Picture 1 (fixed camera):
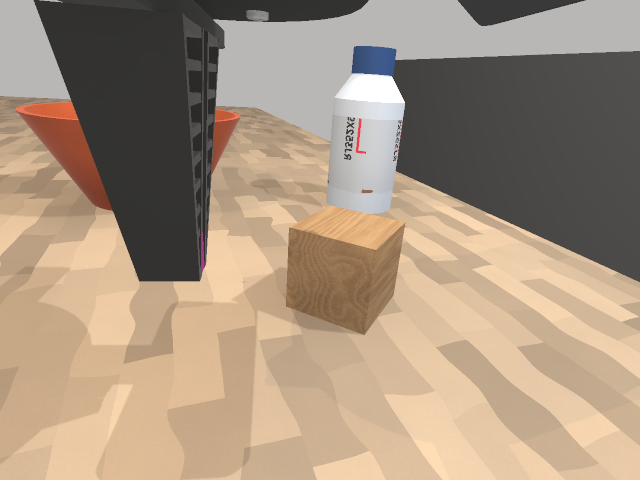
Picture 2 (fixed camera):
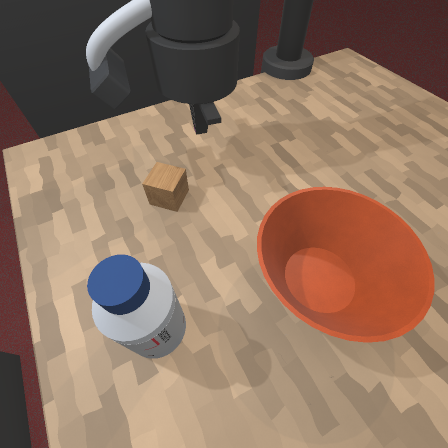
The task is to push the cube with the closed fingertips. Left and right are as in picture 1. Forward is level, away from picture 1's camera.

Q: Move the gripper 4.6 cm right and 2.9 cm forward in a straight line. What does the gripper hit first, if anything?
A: Nothing
